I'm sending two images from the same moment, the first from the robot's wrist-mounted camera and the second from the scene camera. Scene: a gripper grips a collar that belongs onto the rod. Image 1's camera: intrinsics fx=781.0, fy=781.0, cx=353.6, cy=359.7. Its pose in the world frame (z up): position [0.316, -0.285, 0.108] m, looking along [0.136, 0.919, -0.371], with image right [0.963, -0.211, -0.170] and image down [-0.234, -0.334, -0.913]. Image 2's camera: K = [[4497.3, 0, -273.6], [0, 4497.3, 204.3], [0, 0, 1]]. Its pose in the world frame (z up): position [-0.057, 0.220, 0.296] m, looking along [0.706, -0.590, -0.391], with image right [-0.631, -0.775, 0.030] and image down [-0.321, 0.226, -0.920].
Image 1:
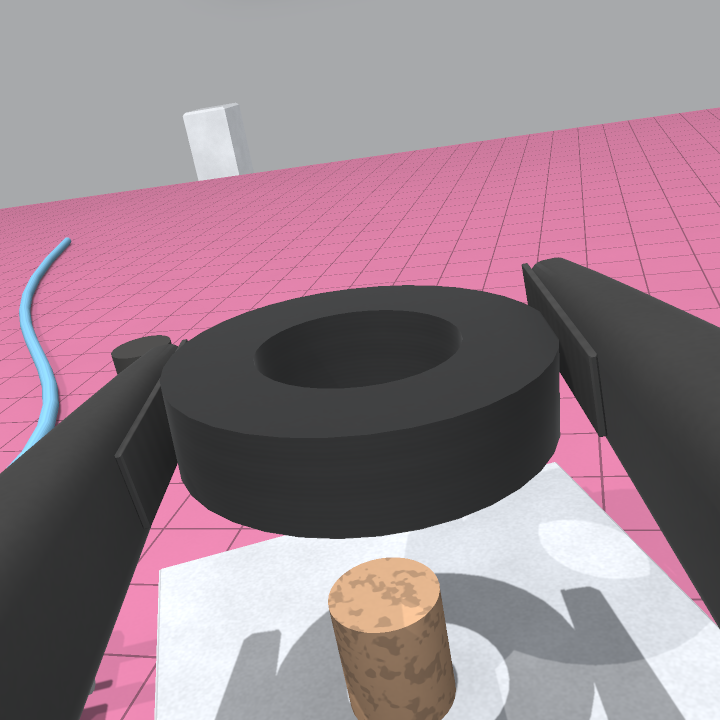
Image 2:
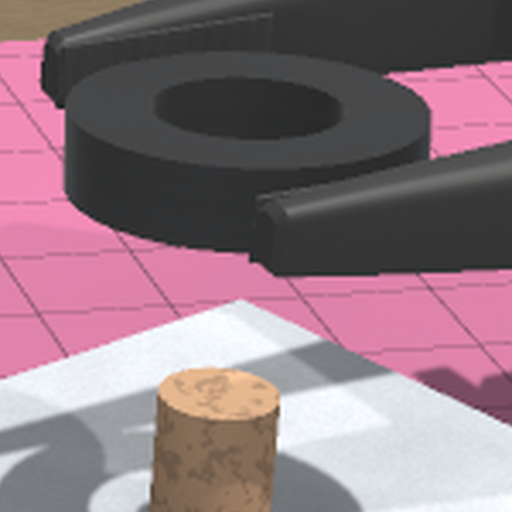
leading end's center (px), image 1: (367, 429)
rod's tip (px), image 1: (383, 592)
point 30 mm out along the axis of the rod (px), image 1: (348, 413)
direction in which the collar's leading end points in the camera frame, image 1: [0.11, 0.92, 0.37]
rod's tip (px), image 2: (219, 393)
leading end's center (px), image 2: (244, 191)
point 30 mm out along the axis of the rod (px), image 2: (235, 192)
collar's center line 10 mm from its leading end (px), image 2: (247, 121)
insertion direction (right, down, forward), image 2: [-0.03, 0.92, 0.39]
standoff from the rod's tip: 28.8 mm
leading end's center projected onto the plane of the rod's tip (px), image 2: (228, 383)
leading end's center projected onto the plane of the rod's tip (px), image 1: (399, 603)
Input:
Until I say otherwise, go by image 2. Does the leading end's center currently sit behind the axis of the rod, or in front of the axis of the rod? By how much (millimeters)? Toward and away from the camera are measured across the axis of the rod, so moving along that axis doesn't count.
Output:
3.6 mm behind
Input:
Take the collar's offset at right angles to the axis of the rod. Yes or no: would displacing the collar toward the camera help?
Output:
Yes
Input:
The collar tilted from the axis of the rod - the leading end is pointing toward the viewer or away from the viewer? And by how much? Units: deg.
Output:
3 degrees toward
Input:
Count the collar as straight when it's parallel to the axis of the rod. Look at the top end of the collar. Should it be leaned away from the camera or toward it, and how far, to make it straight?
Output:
Toward the camera, 3 degrees
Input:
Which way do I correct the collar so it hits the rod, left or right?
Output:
left
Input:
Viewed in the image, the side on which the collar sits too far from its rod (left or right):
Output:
Right
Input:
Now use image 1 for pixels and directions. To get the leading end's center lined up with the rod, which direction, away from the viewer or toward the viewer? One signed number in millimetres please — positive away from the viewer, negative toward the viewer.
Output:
3.1
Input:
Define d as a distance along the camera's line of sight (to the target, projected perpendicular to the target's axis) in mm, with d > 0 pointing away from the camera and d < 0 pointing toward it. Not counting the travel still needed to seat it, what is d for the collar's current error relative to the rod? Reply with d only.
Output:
-3.1
